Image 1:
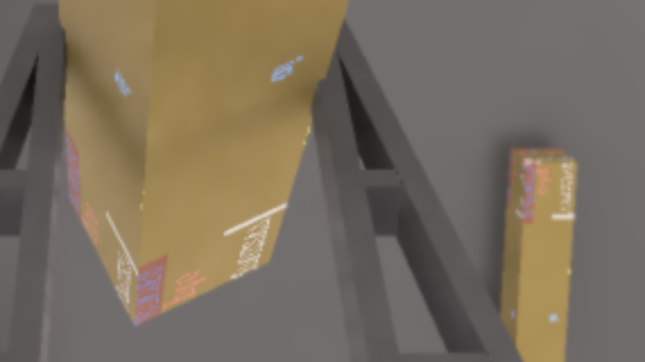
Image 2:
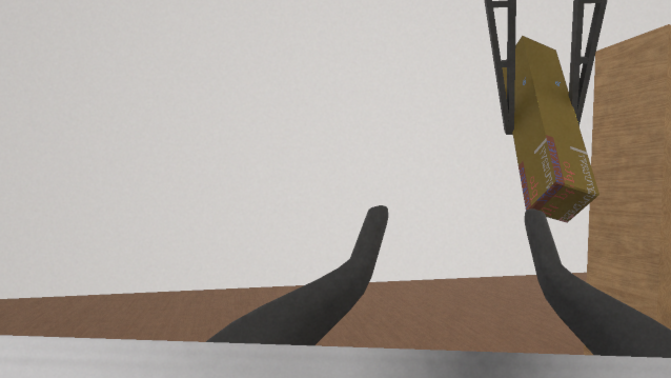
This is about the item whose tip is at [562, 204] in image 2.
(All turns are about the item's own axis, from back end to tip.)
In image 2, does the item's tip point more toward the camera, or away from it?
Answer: toward

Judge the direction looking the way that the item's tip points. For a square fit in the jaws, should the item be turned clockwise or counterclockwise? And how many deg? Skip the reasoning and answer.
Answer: clockwise, 26 deg
